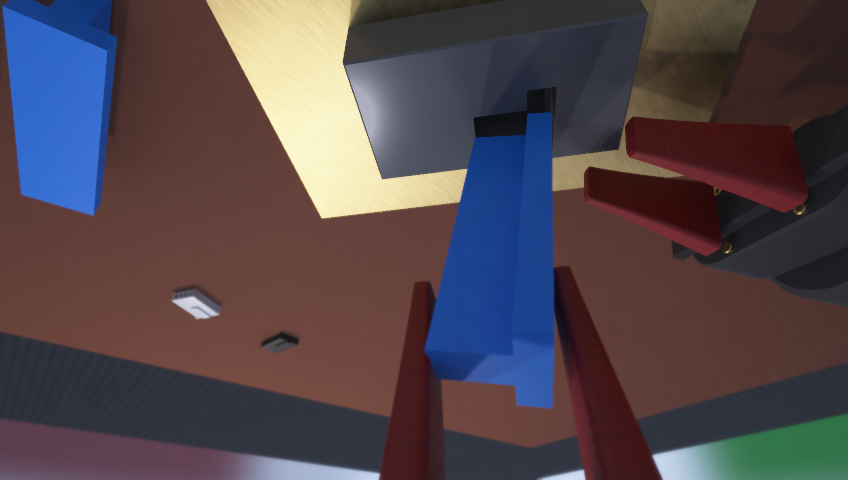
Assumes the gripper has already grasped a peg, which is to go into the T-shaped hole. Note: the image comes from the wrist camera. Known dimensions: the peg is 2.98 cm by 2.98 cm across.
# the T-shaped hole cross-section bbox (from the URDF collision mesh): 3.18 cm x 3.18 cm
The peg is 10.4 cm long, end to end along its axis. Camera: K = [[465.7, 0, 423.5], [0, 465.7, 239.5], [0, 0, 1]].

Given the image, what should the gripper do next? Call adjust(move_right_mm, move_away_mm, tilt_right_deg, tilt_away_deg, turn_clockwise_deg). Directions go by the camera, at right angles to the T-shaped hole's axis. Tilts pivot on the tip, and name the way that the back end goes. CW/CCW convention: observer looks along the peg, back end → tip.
adjust(2.2, -5.2, 8, 14, 1)

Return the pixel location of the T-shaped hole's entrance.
[514, 126]

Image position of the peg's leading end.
[513, 149]

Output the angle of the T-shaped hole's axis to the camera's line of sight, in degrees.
40

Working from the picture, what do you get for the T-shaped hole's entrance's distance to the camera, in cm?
19.7 cm

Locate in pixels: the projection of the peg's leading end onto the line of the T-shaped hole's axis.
[516, 138]

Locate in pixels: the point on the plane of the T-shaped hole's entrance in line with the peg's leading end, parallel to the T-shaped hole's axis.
[510, 136]
